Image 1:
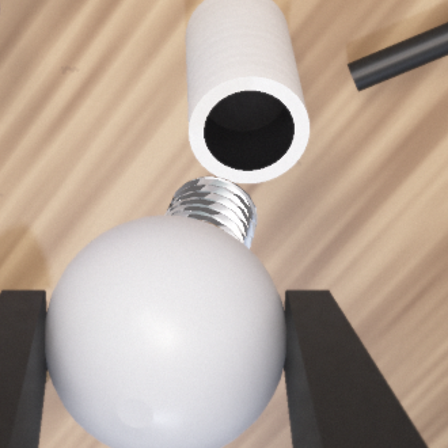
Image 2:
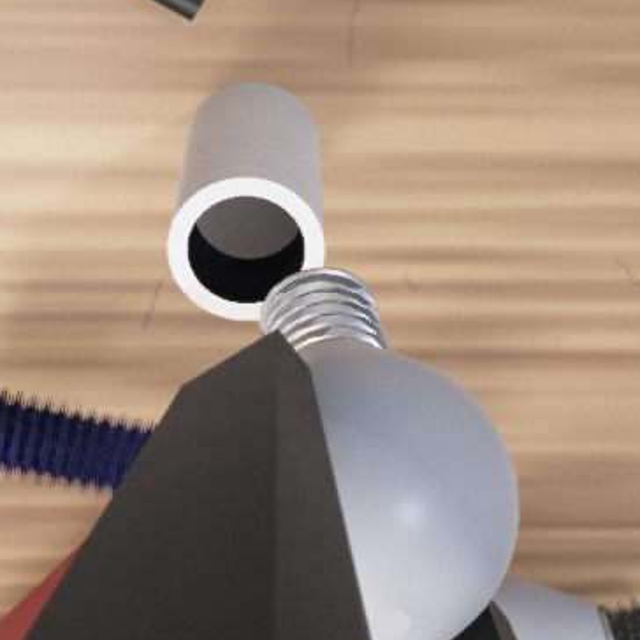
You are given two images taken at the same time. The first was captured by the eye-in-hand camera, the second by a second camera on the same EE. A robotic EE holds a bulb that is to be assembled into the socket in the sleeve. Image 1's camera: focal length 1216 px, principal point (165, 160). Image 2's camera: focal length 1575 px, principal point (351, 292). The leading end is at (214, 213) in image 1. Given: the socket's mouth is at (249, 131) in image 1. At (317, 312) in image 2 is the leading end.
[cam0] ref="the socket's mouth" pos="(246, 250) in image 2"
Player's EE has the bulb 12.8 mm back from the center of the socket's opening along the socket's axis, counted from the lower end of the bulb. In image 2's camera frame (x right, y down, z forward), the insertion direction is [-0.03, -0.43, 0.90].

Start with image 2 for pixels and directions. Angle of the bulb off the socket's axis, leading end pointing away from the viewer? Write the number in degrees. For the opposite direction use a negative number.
-11
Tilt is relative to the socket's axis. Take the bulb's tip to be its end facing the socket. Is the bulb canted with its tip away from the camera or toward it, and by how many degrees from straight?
Tip toward the camera, 11°
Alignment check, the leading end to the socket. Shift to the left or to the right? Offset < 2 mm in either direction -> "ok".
Left
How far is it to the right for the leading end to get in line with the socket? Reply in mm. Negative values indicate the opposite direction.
-7
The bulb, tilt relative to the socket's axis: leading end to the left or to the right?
Left
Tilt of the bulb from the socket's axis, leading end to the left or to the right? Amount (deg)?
7 degrees left
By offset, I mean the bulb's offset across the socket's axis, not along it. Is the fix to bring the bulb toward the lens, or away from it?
Toward the lens, 1 mm.
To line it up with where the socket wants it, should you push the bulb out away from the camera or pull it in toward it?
Pull in
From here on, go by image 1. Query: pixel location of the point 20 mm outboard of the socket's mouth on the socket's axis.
(258, 206)
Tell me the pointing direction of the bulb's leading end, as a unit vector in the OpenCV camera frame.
[0.23, -0.46, 0.86]
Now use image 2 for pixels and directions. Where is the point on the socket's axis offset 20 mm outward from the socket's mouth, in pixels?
(240, 335)
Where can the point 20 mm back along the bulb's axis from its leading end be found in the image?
(347, 446)
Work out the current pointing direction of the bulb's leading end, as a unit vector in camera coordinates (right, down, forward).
[-0.15, -0.60, 0.79]
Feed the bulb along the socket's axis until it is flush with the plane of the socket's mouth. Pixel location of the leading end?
(315, 259)
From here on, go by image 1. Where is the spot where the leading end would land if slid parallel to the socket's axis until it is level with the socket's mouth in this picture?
(211, 165)
